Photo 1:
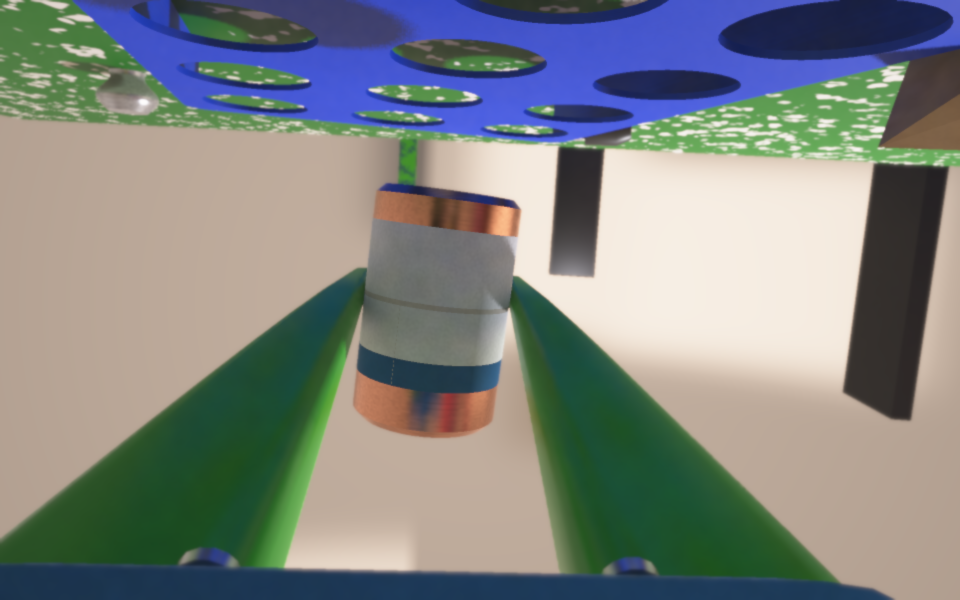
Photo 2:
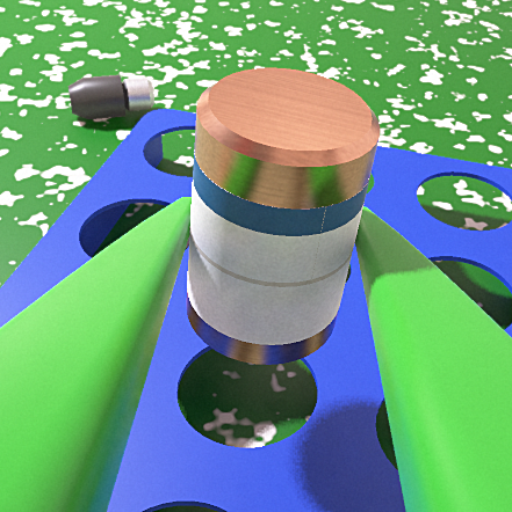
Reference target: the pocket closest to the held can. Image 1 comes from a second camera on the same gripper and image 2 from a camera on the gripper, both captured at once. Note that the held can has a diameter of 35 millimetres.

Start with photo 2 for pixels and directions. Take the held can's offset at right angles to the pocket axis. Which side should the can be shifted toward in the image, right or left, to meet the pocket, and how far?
Left, 3 mm

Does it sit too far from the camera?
No.

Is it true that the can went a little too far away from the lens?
No

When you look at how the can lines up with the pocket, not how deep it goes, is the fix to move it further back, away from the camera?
Yes

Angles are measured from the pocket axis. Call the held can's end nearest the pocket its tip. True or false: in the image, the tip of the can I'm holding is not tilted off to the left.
False

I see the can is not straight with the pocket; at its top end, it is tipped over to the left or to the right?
It is tipped to the right.

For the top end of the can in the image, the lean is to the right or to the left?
right
